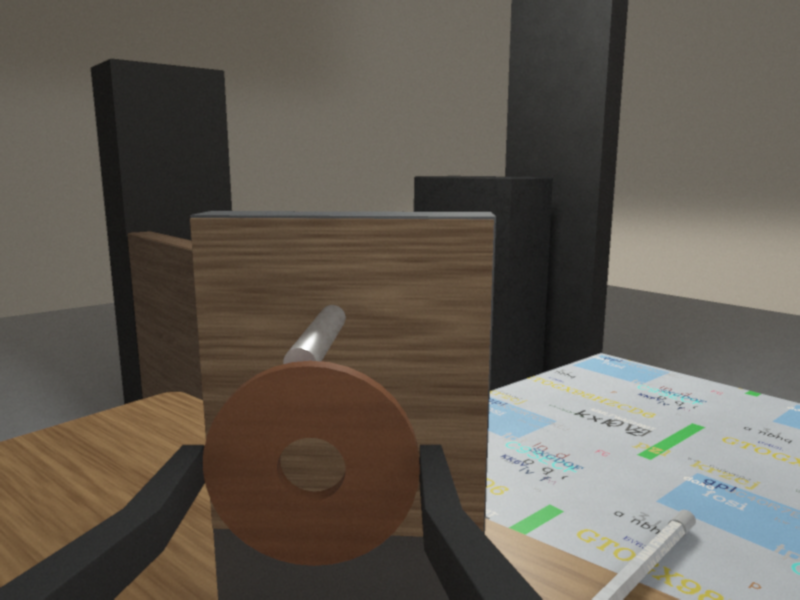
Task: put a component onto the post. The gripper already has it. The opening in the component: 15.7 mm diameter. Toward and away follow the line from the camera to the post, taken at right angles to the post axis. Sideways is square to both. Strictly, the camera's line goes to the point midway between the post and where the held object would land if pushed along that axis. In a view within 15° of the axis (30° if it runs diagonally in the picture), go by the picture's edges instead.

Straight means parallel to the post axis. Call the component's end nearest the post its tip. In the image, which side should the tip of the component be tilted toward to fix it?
Right
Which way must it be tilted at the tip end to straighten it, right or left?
right
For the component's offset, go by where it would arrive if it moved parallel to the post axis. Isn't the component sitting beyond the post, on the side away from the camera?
Yes
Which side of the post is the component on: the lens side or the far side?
the far side
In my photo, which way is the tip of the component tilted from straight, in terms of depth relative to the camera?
Away from the camera
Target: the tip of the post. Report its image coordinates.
[299, 364]
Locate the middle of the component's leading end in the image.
[313, 460]
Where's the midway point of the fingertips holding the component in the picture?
[312, 462]
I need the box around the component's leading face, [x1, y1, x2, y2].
[208, 361, 417, 553]
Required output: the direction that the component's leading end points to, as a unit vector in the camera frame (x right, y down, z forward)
[0.00, -0.21, 0.98]
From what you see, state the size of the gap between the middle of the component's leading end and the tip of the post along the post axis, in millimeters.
10.6 mm
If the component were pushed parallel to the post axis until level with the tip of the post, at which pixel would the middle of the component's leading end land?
[322, 441]
